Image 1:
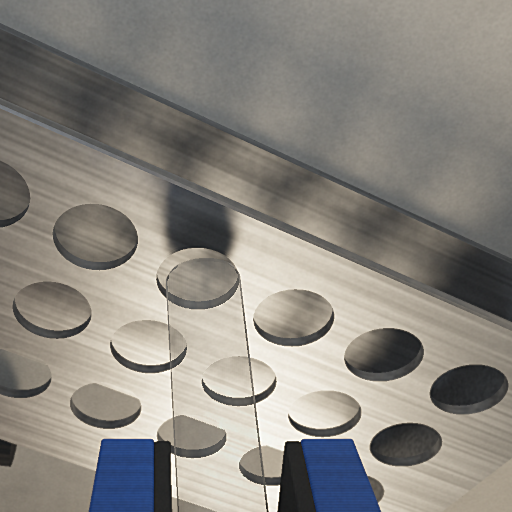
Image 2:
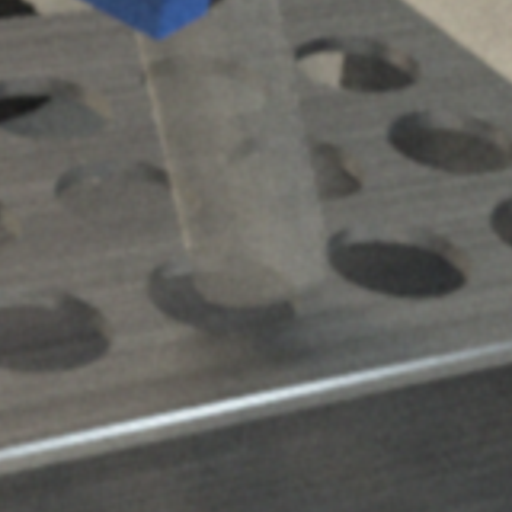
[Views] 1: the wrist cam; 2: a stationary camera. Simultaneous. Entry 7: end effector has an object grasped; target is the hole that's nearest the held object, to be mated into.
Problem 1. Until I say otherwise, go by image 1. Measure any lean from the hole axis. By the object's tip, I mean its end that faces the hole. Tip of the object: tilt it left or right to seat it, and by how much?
Right by 4°
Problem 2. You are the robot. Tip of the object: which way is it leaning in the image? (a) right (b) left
b
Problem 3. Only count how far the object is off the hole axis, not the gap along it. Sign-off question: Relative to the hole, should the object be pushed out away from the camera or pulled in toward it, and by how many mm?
Out away from the camera, 4.5 mm
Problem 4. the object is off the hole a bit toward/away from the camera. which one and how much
toward, 4.5 mm
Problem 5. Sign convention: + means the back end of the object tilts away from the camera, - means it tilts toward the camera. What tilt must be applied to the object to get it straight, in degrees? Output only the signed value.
-19
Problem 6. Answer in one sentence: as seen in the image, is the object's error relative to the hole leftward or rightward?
Its error is rightward.
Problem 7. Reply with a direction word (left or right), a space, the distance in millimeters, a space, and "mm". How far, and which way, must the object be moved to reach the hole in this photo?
left 0.8 mm
